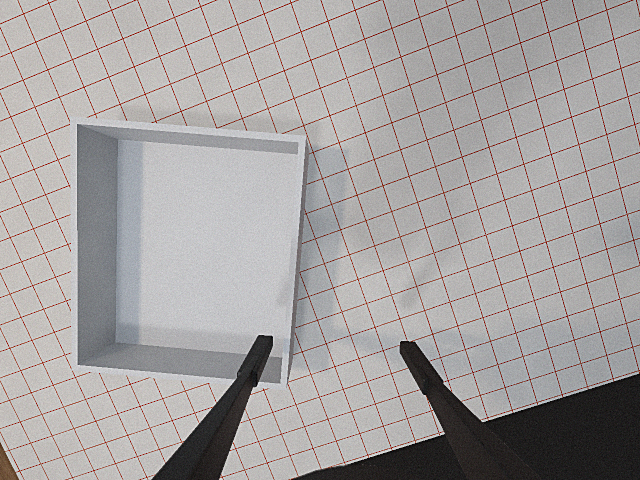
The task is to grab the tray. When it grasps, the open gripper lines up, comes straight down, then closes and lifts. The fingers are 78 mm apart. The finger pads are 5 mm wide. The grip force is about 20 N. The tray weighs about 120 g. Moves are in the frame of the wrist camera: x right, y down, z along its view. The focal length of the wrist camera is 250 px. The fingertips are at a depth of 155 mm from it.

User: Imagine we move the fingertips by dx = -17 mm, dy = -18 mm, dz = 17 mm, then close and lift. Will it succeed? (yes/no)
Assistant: yes

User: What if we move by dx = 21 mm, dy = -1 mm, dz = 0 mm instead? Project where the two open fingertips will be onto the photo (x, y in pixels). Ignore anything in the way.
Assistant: (306, 339) and (433, 344)
